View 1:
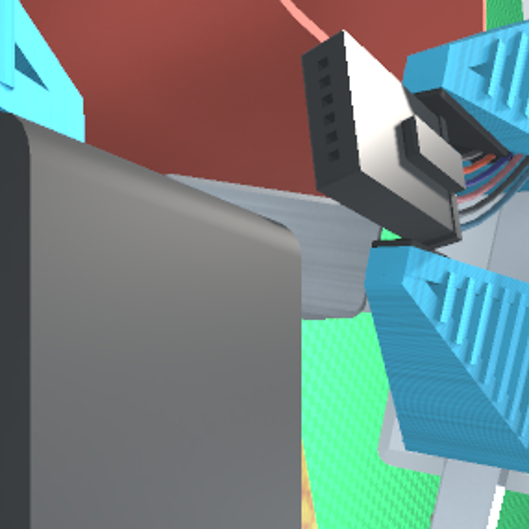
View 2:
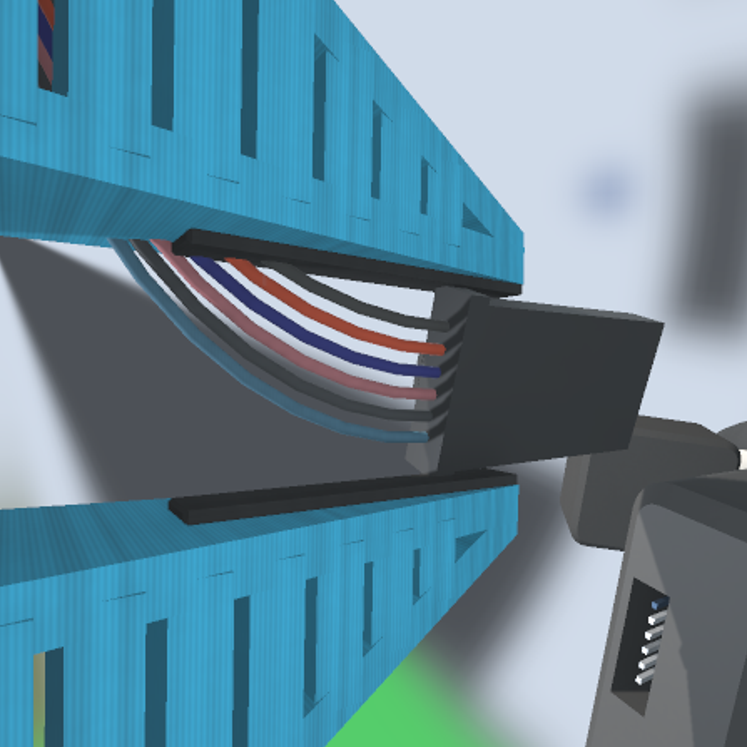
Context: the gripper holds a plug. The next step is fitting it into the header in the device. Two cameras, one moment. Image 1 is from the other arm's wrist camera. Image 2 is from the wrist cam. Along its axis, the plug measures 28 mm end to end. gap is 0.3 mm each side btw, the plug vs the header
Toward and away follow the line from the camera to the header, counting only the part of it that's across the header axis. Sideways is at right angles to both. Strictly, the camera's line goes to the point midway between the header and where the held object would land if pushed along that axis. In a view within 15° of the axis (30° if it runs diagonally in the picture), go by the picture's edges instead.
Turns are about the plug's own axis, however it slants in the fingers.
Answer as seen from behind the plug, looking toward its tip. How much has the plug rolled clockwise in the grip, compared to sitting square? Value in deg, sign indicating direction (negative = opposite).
+18

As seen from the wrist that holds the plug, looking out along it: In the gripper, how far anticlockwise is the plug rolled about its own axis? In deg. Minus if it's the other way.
-18

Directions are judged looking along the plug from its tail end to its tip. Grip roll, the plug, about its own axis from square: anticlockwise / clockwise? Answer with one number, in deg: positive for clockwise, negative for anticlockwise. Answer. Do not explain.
+18

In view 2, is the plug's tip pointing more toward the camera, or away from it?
Away
